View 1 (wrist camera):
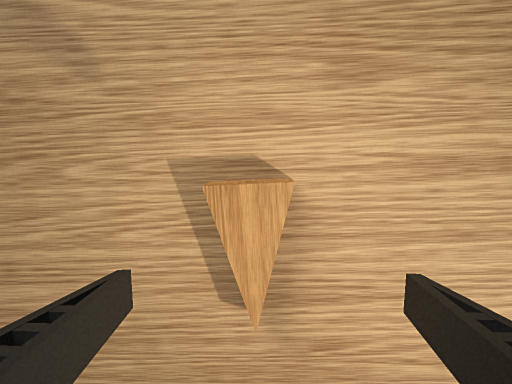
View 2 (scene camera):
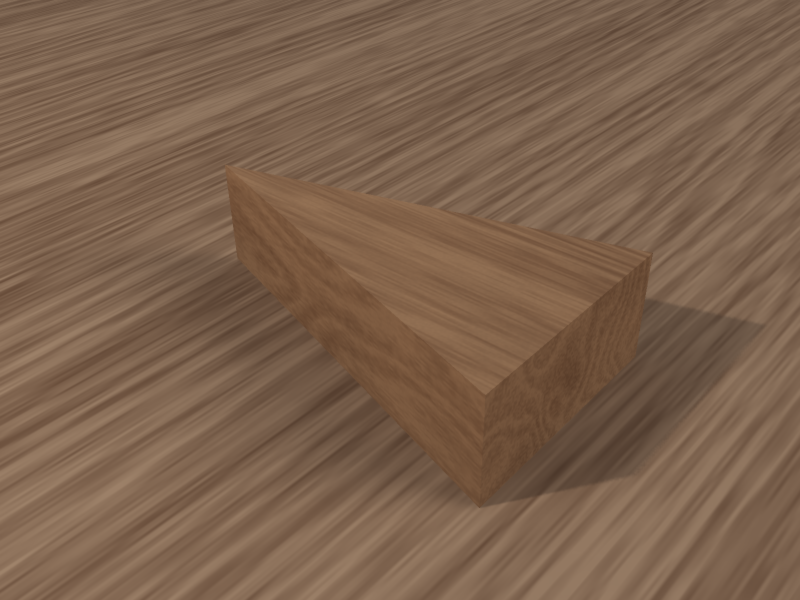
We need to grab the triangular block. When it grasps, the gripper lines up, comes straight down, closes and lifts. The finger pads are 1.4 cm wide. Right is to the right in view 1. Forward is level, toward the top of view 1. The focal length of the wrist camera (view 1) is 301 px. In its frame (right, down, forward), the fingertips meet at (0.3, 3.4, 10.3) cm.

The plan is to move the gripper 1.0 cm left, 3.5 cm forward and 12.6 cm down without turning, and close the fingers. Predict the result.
The fingers miss it, and close on air.

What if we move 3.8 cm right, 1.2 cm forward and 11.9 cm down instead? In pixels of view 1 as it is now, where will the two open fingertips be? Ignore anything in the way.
(255, 199) and (384, 200)

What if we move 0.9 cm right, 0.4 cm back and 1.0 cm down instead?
(166, 286) and (415, 290)

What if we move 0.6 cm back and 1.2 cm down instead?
(147, 289) and (389, 293)
